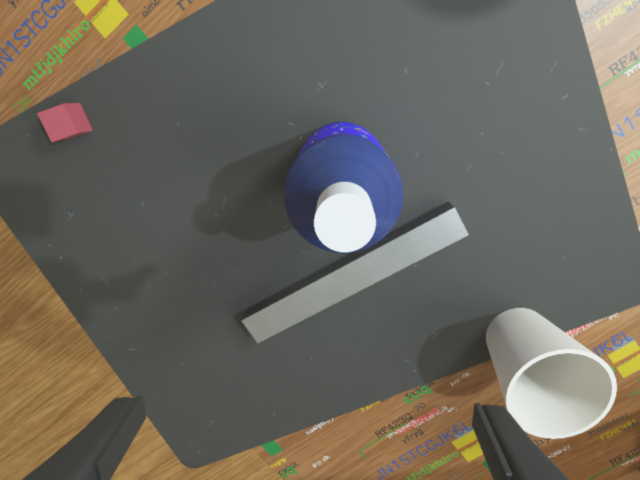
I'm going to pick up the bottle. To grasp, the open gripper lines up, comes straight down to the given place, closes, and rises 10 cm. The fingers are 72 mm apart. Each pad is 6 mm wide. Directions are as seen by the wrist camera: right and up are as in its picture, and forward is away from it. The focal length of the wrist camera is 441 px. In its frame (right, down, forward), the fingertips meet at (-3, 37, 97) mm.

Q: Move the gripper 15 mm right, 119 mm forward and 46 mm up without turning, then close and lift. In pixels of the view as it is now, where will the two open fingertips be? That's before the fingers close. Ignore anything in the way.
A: (270, 222) and (418, 223)

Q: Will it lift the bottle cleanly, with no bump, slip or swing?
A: Yes.
